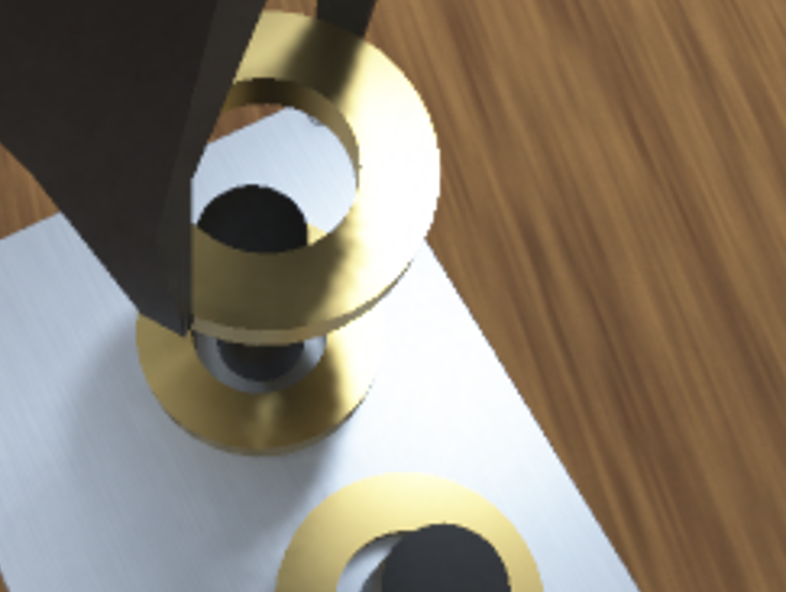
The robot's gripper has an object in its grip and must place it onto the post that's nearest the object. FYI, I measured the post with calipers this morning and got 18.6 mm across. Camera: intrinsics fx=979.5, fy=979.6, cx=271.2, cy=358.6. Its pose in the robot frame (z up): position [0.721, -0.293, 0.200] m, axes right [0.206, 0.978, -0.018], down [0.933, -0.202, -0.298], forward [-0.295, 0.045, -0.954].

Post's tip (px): (251, 236)
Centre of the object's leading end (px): (264, 186)
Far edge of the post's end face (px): (248, 184)
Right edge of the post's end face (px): (308, 232)
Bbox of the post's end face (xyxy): [194, 185, 308, 289]
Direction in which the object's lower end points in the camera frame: [-0.02, 0.26, 0.97]
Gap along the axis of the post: 9.3 mm
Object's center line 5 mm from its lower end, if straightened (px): (264, 170)
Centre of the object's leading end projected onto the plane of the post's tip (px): (266, 213)
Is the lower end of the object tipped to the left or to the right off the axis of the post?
Left
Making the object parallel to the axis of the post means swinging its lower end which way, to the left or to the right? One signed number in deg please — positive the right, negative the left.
2
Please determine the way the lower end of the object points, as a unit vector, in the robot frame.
[-0.05, -0.03, -1.00]
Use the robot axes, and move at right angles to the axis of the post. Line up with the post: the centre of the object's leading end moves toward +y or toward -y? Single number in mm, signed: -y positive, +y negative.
3.2
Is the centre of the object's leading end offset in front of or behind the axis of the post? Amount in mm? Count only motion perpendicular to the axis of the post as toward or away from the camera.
Behind, 4.0 mm
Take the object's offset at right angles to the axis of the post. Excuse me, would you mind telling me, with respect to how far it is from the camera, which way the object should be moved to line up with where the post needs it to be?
Nearer the camera
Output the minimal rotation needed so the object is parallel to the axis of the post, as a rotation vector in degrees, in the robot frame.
[2, -3, 0]
